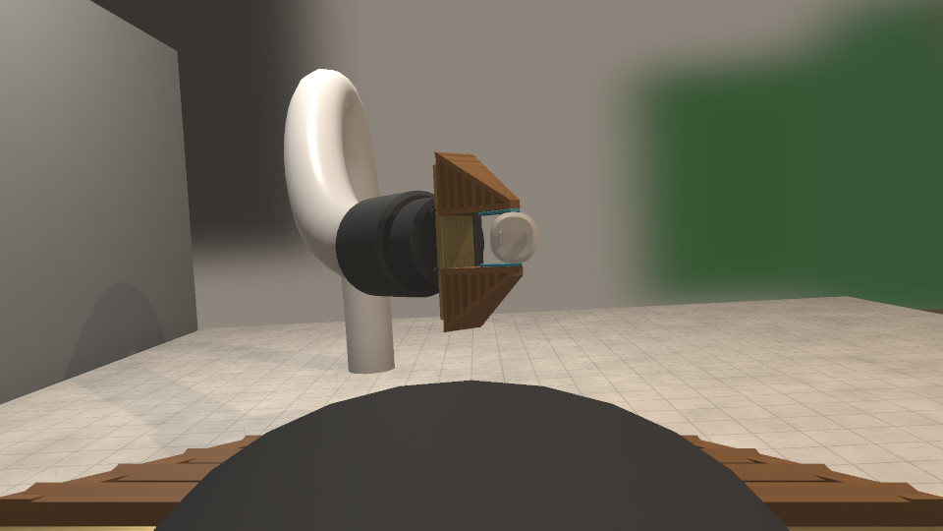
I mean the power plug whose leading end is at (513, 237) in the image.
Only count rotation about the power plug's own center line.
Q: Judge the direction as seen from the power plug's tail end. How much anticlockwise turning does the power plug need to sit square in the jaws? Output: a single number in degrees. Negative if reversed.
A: -2
